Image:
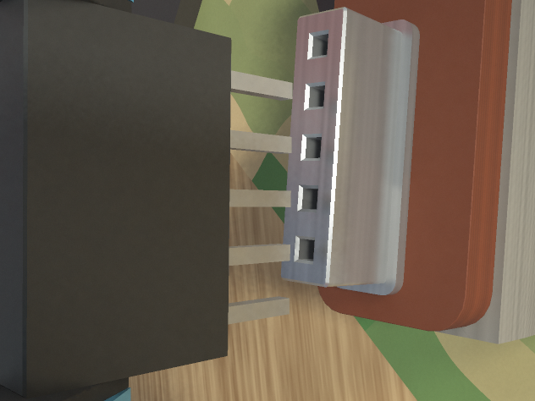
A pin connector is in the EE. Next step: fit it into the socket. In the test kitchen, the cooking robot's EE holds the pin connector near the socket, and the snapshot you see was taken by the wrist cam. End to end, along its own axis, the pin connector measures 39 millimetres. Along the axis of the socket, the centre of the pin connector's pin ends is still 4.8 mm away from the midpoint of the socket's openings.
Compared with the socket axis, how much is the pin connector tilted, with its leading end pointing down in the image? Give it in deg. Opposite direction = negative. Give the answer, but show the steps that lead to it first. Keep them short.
Leading end at [285, 198]
30 mm back along its center line: [92, 195]
If it were straight, that would be at [95, 182]
The difference has a component of 13.5 px down in the image
At about 8.71 px/mm, that's 13.5 / 8.71 = 1.5 mm
Its rear end leans asin(1.5 / 30) = 3° that way, so its leading end points up in the image
So: -3
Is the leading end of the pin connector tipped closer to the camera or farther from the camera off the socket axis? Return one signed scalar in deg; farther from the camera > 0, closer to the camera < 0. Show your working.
If it were straight, the pin connector would be seen about 46° from end-on
It's seen about 47° from end-on
Its rear end leans 47 - 46 = 1° farther from the camera, so its leading end points closer to the camera
So: -1
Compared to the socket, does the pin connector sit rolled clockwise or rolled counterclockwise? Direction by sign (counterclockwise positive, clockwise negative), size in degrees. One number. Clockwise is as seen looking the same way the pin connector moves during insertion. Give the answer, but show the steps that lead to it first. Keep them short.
Across its leading end, its midline runs from [283, 313] to [286, 83]
Matched to the socket, that would run from [282, 312] to [288, 83]
So it's rolled about 1° counterclockwise
So: +1
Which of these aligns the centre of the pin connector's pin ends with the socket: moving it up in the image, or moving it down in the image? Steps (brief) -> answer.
Leading end at [285, 198], socket at [311, 147]
Gap along the axis ≈ 4.8 mm
Pushed straight in, it lands at [307, 200]
Its miss has a component of 53.5 px down in the image
Scale that way ≈ 6.43 px/mm
Offset = 53.5 / 6.43 = 8.3 mm
So: Up
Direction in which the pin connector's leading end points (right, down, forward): [0.67, -0.01, 0.74]
